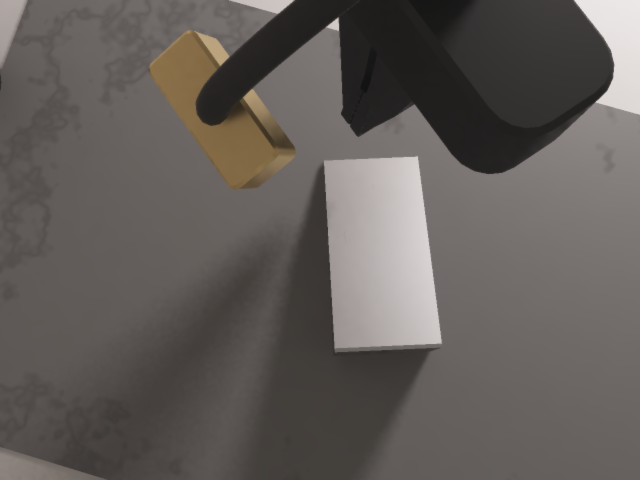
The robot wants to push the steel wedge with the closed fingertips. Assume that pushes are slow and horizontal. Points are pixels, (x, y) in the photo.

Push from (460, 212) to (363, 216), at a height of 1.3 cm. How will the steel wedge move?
It slides, and turns counterclockwise by about 35° (seen from above).
